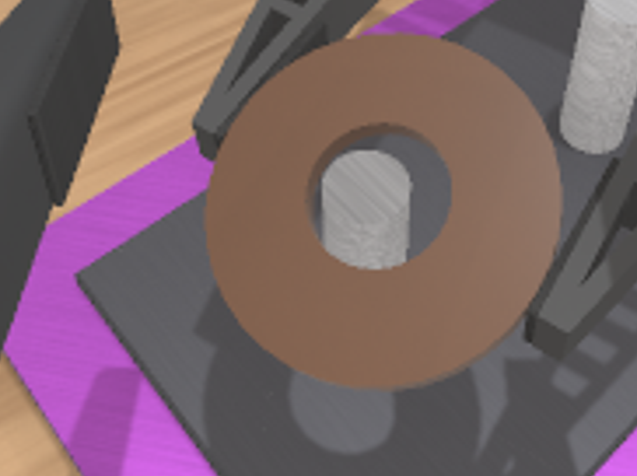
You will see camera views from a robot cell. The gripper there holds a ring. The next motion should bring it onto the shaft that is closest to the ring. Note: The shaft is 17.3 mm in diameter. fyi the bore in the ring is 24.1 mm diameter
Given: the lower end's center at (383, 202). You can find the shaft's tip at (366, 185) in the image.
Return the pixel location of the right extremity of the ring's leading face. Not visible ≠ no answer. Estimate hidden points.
(561, 195)
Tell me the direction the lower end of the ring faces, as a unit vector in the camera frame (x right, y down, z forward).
[0.18, 0.49, 0.85]
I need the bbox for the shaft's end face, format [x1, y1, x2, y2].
[322, 150, 410, 222]
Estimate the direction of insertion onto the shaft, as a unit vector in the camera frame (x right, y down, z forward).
[-0.02, 0.74, 0.67]
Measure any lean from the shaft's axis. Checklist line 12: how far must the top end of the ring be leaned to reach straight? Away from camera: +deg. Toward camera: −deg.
18°
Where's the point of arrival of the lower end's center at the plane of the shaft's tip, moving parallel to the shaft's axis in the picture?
(381, 270)
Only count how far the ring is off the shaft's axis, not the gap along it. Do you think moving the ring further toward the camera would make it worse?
Yes
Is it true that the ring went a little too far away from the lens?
No
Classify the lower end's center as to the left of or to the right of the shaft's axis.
right
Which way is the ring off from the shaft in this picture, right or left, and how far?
Right, 3.1 mm
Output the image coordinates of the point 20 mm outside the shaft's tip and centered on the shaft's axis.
(367, 117)
